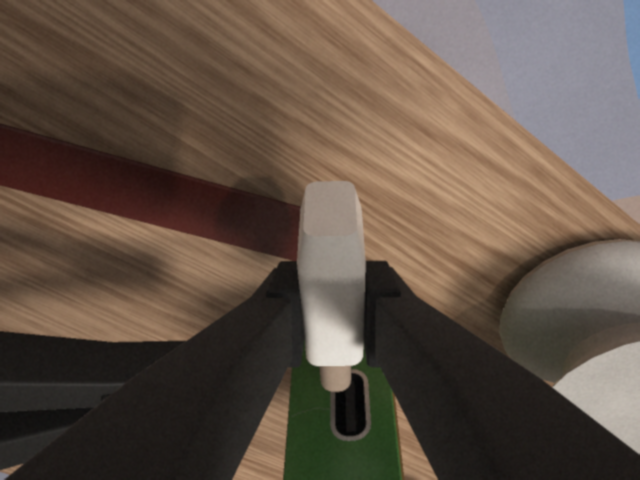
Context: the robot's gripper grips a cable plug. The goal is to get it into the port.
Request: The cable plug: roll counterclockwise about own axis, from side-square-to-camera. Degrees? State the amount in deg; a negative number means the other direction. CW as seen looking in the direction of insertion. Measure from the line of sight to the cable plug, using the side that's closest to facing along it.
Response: -1

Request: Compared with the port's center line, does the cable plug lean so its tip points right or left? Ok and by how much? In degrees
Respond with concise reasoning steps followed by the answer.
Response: Tip at x=335, y=360
30 mm back along its center line: x=332, y=267
If it were straight, that would be at x=319, y=259
The difference has a component of 11.4 px right
At about 5.21 px/mm, that's 11.4 / 5.21 = 2.2 mm
Its back end leans asin(2.2 / 30) = 4° that way, so its tip points left
=> Left, 4°

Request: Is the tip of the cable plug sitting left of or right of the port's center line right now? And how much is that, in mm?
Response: Left, 1.8 mm

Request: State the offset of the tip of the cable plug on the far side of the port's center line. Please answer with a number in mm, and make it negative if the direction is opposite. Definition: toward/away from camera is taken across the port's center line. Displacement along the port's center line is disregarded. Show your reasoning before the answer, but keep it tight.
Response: Tip at x=335, y=360, port at x=350, y=402
Gap along the axis ≈ 7.2 mm
Pushed straight in, it lands at x=338, y=379
Its miss has a component of 24.6 px away from the camera
Scale that way ≈ 3.61 px/mm
Offset = 24.6 / 3.61 = 6.8 mm
=> +6.8

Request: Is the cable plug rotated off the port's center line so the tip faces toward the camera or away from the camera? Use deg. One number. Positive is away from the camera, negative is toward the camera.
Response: +5

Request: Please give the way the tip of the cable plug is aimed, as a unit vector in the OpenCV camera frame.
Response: [0.03, 0.74, 0.67]

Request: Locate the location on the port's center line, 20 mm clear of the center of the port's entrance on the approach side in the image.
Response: x=341, y=343

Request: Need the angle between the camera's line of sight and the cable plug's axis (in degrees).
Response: 35°
